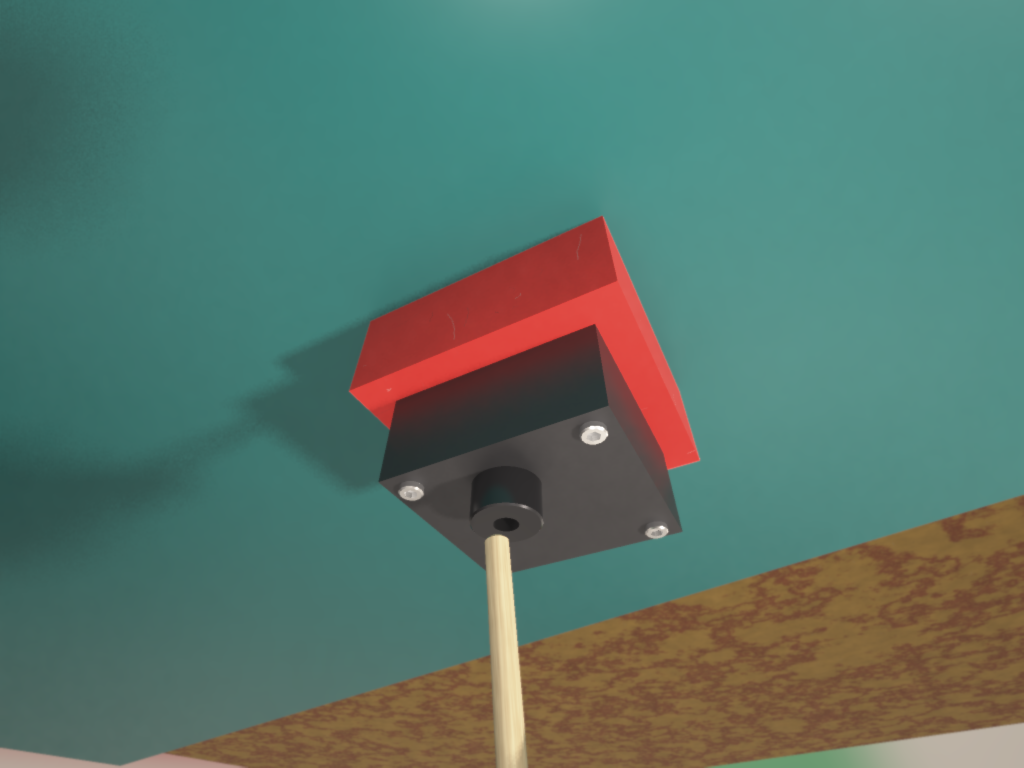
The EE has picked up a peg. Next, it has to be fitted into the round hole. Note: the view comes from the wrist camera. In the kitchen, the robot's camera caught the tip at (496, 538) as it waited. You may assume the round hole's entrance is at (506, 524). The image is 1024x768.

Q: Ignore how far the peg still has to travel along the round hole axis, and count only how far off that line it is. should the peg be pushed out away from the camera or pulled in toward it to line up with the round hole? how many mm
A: pushed out away from the camera, 5.1 mm
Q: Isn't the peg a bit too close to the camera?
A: Yes
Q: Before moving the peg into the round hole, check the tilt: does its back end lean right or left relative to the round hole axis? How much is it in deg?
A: 5° right
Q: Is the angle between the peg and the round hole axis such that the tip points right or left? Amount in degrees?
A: 5° left
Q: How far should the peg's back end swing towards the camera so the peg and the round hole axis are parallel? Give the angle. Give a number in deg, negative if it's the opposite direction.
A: -1
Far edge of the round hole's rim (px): (505, 531)
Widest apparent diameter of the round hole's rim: 26 px
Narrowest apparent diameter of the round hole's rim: 14 px
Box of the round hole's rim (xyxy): [493, 517, 519, 531]
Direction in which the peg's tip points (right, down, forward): [-0.09, -0.70, 0.71]
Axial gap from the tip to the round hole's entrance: 6.2 mm
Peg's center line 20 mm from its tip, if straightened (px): (493, 639)
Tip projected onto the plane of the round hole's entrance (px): (497, 512)
